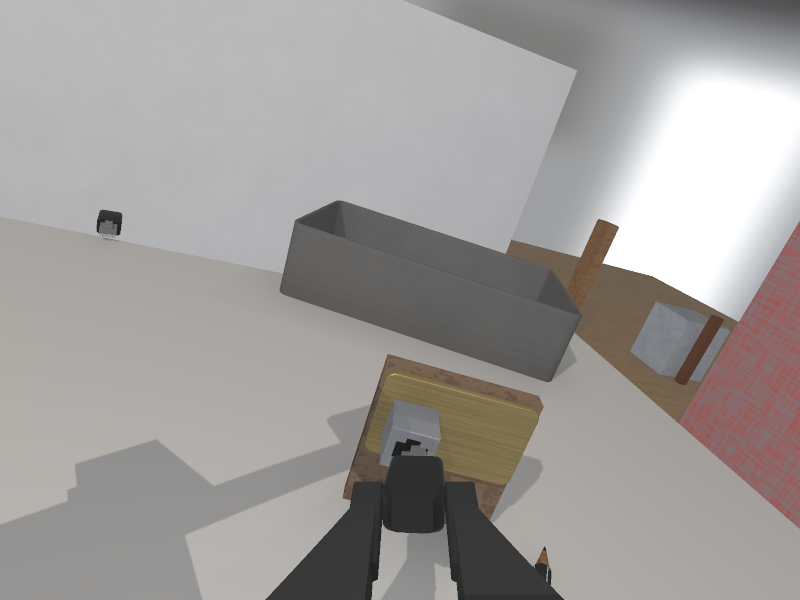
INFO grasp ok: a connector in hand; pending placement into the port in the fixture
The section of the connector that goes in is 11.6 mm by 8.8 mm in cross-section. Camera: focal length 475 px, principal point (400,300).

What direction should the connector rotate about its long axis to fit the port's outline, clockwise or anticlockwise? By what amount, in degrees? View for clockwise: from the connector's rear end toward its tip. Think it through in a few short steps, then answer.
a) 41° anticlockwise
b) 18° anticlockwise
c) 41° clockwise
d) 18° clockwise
Across its tip, its midline runs from (402,460) to (434,461)
Matched to the port, that would run from (403,455) to (434,466)
So it's rolled about 18° anticlockwise
Answer: d
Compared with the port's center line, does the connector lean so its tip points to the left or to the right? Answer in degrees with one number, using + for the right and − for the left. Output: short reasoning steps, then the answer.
Tip at (418,460)
30 mm back along its center line: (414,494)
If it were straight, that would be at (420,528)
The difference has a component of 5.2 px to the left
At about 3.4 px/mm, that's 5.2 / 3.4 = 1.5 mm
Its rear end leans asin(1.5 / 30) = 3° that way, so its tip points to the right
Answer: 3
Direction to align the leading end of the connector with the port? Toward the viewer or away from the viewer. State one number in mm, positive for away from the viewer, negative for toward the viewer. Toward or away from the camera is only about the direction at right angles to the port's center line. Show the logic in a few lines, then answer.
Tip at (418,460), port at (409,452)
Gap along the axis ≈ 2.1 mm
Pushed straight in, it lands at (418,456)
Its miss has a component of 4.0 px away from the viewer
Scale that way ≈ 2.3 px/mm
Offset = 4.0 / 2.3 = 1.7 mm
Answer: -1.7
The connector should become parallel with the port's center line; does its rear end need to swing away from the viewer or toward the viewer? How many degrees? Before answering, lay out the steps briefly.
Tip at (418,460)
30 mm back along its center line: (414,494)
If it were straight, that would be at (420,528)
The difference has a component of 28.6 px toward the viewer
At about 2.66 px/mm, that's 28.6 / 2.66 = 10.8 mm
Its rear end leans asin(10.8 / 30) = 21° that way, so its tip points away from the viewer
Answer: Away, 21°
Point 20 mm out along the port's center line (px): (409,493)
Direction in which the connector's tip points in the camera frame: [0.08, 0.01, 1.00]
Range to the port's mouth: 17.9 cm
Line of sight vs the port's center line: 38°
